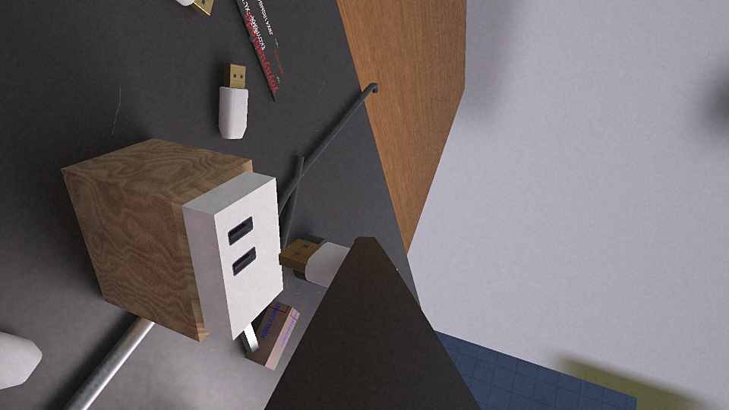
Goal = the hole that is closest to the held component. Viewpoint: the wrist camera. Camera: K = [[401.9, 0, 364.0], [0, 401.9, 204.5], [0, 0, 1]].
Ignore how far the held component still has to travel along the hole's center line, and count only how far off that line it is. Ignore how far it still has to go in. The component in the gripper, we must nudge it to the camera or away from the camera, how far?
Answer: To the camera, 3.6 mm.
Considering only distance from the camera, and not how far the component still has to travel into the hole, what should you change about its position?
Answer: Move it closer to the camera
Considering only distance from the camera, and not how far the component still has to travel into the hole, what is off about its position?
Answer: It is too far from the camera
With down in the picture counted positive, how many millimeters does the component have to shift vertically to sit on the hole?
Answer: -2.1 mm
